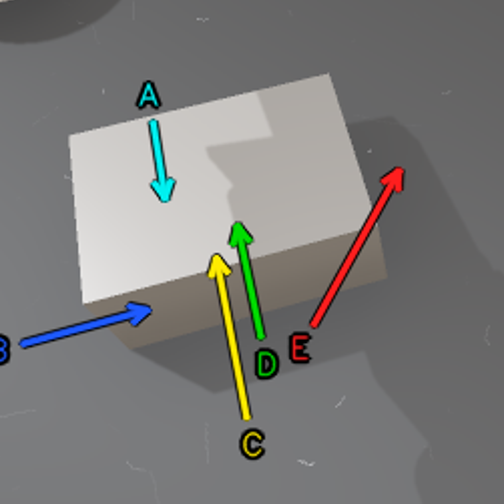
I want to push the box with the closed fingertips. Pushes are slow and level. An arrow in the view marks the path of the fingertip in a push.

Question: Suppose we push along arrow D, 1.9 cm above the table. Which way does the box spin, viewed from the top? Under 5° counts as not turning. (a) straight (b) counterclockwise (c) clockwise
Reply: a
